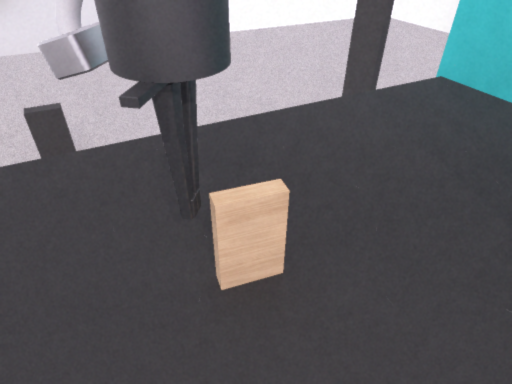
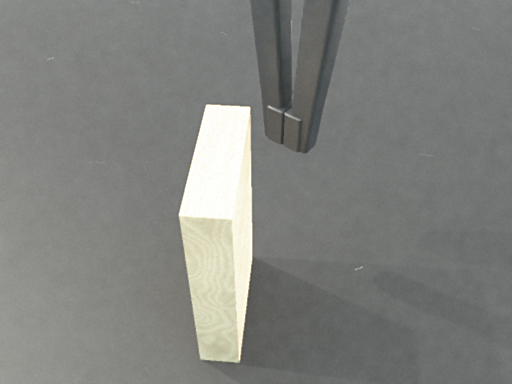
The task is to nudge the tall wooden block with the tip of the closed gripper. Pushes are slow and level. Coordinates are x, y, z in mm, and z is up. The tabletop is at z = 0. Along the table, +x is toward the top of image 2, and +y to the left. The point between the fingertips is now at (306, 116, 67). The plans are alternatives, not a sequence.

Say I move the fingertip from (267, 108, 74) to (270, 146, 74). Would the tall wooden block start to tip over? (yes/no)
yes

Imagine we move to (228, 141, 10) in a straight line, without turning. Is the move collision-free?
No.
